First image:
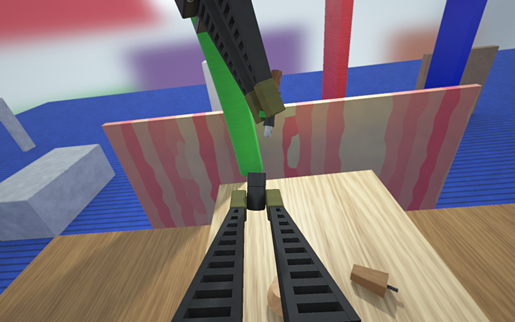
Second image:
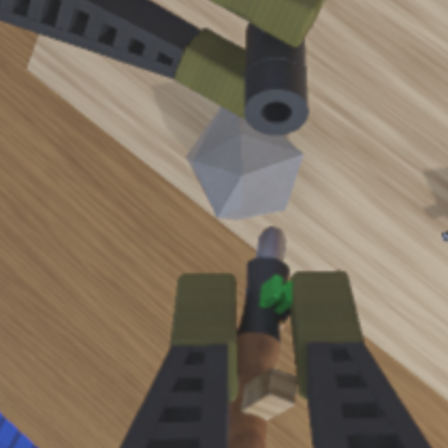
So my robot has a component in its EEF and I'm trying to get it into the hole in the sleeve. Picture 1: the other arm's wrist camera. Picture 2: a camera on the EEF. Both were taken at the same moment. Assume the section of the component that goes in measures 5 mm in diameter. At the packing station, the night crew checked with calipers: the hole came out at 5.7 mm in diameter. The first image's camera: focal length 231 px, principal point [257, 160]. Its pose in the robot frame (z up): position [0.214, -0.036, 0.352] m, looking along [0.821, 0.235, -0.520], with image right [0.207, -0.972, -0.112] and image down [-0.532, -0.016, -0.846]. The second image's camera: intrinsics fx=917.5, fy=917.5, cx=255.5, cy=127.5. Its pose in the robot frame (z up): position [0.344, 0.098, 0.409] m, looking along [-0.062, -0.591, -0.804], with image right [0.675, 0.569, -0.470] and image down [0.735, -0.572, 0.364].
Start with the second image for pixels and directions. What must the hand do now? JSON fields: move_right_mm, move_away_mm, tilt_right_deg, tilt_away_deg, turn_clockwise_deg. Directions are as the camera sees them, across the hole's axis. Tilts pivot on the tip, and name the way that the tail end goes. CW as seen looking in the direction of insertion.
{"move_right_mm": 0.8, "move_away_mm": -6.2, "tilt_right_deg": 8, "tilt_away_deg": -5, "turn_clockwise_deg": 0}
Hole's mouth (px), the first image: [256, 172]
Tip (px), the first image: [266, 137]
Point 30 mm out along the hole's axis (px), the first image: [258, 127]
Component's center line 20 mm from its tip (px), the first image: [271, 107]
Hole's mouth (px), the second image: [276, 113]
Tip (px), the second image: [273, 231]
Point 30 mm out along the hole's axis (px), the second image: [278, 240]
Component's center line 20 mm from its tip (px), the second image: [258, 334]
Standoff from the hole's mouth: 23.4 mm
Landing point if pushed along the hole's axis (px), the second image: [272, 135]
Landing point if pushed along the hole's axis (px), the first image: [266, 172]
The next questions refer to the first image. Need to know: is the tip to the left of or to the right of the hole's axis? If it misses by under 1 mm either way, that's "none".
Right
